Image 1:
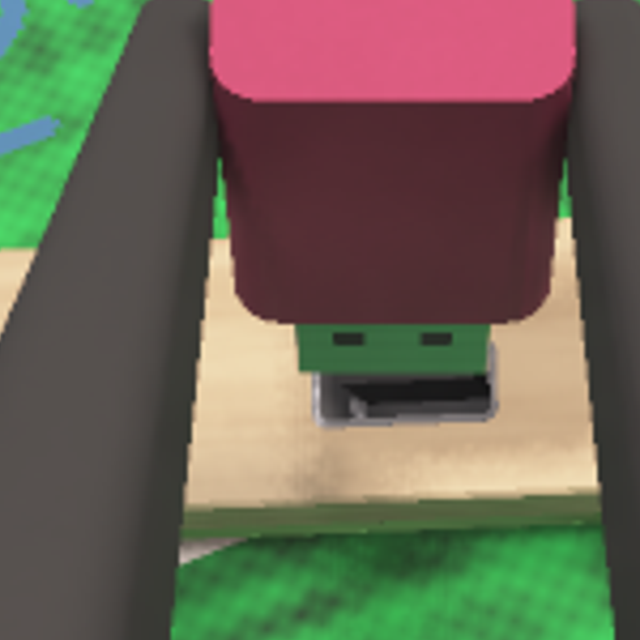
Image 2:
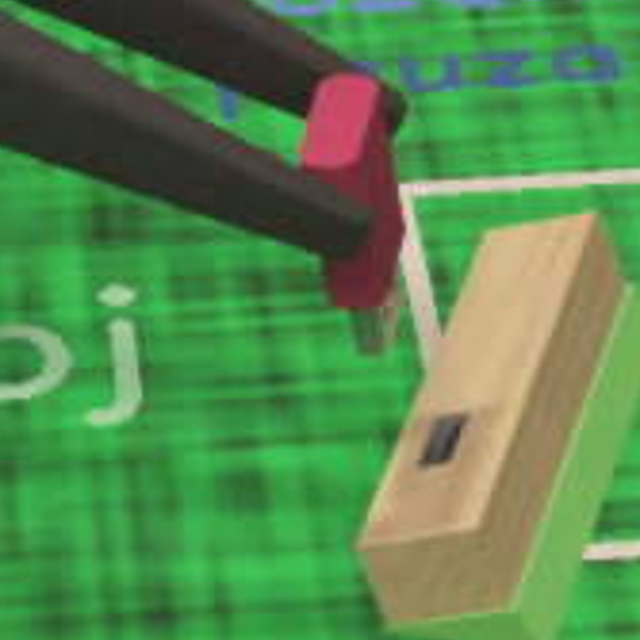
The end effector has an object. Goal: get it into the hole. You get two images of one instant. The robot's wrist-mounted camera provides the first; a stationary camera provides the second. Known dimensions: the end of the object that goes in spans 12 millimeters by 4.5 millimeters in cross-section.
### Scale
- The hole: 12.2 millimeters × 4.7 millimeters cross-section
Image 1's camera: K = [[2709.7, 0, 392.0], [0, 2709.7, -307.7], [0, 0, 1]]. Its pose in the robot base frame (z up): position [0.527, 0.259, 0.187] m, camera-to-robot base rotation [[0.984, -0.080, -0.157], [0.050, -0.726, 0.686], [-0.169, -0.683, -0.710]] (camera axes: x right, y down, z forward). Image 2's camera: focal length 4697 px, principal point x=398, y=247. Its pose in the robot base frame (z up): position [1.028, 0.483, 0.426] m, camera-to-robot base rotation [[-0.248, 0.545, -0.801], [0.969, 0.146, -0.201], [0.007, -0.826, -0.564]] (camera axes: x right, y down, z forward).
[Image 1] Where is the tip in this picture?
x=392, y=342
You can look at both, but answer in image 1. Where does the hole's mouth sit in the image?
x=404, y=382
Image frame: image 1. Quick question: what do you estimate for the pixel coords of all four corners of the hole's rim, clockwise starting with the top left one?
x=319, y=353, x=488, y=344, x=490, y=412, x=320, y=420
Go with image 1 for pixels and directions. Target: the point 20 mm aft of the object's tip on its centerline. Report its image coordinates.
x=392, y=199
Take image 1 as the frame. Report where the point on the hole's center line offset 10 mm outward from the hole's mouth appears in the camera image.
x=379, y=362
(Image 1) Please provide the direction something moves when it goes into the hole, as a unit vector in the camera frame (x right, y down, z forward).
[0.17, 0.37, 0.91]
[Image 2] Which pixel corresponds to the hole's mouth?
x=443, y=440
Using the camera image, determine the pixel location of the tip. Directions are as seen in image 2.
x=380, y=327
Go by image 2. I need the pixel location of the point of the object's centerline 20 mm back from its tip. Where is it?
x=359, y=225
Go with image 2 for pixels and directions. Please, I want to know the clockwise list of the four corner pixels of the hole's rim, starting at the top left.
x=438, y=418, x=467, y=413, x=448, y=461, x=419, y=466
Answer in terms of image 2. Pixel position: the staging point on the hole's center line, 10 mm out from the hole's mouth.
x=419, y=384
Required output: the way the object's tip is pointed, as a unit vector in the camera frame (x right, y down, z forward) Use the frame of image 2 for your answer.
[0.15, 0.73, 0.67]
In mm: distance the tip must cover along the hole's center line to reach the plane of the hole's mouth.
22.4 mm
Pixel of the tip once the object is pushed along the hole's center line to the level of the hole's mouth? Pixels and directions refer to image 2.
x=434, y=452
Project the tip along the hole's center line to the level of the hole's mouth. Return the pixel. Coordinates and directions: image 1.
x=447, y=390
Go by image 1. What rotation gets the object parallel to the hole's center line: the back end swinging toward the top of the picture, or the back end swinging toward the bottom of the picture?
down
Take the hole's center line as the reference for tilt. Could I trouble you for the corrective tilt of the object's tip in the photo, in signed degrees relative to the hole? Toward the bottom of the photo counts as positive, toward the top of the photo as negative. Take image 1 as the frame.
-15°
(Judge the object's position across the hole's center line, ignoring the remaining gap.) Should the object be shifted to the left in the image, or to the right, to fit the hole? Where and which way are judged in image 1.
It should be shifted to the left.
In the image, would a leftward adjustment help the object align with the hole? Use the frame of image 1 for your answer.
Yes
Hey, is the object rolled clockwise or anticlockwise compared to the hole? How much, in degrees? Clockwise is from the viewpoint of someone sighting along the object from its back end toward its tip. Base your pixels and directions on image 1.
0 degrees
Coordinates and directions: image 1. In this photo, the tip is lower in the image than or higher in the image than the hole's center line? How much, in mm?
0.6 mm lower
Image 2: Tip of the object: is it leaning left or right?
Left.
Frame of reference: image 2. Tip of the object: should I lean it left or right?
Right.
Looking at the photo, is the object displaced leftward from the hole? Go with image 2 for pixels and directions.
Yes
